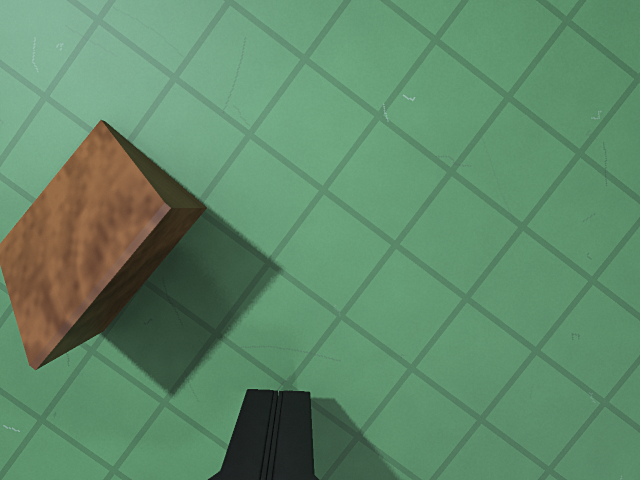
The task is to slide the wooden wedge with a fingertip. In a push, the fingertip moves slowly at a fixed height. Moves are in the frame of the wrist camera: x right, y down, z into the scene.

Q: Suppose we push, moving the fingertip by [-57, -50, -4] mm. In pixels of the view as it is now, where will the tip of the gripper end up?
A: [89, 244]

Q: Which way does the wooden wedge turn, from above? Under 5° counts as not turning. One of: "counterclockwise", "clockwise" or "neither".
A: clockwise

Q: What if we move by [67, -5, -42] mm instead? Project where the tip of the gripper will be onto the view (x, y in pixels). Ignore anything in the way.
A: [566, 453]
